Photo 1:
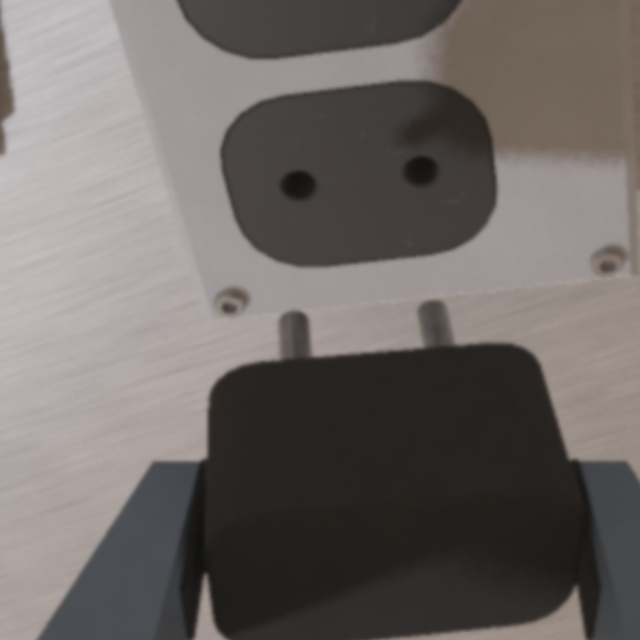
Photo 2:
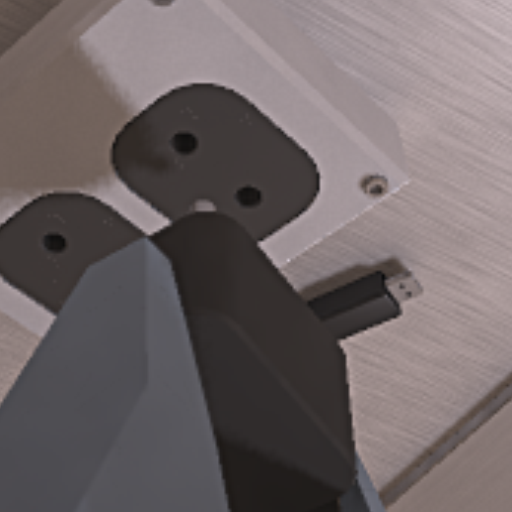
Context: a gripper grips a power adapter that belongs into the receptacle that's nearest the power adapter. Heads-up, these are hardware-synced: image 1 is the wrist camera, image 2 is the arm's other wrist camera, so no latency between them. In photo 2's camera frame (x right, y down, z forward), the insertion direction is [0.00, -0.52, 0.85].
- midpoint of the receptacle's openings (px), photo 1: [360, 178]
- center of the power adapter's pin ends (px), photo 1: [363, 314]
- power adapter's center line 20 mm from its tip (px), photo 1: [378, 429]
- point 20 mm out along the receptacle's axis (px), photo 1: [357, 264]
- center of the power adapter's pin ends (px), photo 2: [234, 246]
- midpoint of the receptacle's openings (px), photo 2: [216, 171]
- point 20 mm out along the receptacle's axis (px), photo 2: [215, 241]
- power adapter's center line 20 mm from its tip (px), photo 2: [229, 326]
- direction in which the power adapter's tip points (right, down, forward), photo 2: [0.04, -0.43, 0.90]
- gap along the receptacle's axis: 24.7 mm
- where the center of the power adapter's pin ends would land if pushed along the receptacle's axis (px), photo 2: [233, 158]
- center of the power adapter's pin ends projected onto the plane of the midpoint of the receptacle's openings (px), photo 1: [365, 203]

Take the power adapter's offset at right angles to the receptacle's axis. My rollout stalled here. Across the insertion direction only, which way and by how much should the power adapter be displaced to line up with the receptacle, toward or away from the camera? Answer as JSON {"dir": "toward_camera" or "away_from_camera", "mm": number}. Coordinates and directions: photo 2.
{"dir": "away_from_camera", "mm": 3.4}

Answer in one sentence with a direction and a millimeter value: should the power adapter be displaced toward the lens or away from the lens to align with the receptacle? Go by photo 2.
It should be displaced 3.4 mm away from the lens.

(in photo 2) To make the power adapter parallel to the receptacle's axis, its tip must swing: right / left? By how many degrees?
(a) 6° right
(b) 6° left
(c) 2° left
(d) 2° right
c

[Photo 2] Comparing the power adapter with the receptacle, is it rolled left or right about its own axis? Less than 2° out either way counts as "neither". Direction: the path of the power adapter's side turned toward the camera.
right

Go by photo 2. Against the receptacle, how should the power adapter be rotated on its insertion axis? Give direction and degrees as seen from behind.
Anticlockwise 8°

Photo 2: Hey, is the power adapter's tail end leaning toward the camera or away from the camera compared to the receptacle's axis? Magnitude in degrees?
toward, 6°

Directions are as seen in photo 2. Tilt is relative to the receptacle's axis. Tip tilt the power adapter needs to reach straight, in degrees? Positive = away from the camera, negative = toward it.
-6°

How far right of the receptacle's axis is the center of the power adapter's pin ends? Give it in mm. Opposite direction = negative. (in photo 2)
+3.4

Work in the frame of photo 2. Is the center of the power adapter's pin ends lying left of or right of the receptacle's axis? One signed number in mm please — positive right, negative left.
+3.4
